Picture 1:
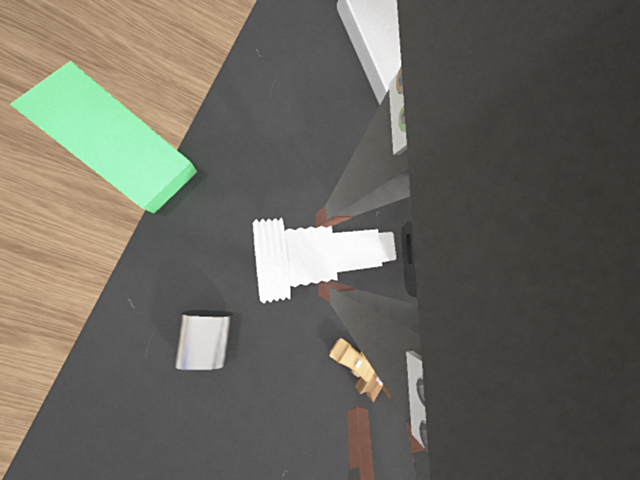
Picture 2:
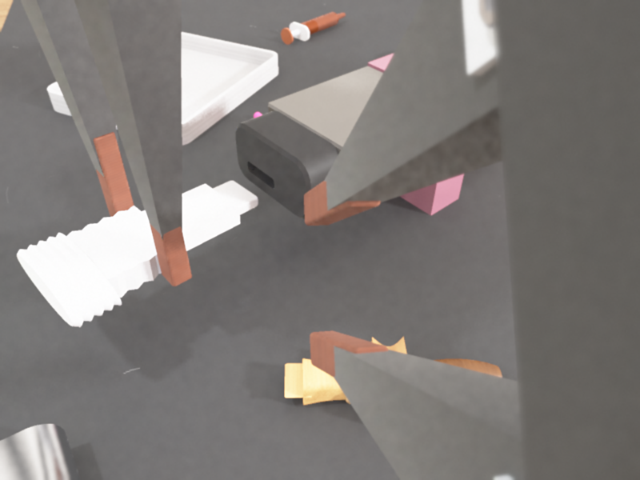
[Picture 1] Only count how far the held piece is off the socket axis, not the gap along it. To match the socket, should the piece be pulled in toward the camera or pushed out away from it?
Pulled in
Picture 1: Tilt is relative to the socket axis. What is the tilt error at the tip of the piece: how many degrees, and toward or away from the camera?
2° away from the camera
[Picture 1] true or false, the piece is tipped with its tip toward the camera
false
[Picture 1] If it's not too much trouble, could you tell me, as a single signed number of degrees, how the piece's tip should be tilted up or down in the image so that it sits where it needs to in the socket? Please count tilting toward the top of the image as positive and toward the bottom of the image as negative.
-4°
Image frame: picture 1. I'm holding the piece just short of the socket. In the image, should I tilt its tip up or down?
Down
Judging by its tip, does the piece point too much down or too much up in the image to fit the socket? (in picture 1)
up
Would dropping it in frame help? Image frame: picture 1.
Yes
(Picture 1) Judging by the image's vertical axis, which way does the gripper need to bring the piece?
Down
